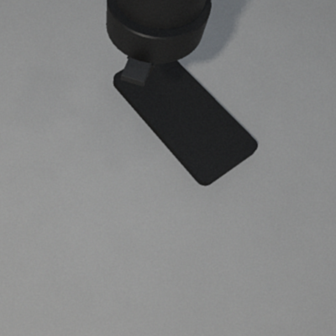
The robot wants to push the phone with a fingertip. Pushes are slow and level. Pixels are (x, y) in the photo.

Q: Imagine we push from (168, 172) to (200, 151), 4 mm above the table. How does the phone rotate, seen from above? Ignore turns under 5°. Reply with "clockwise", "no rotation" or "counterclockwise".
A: counterclockwise
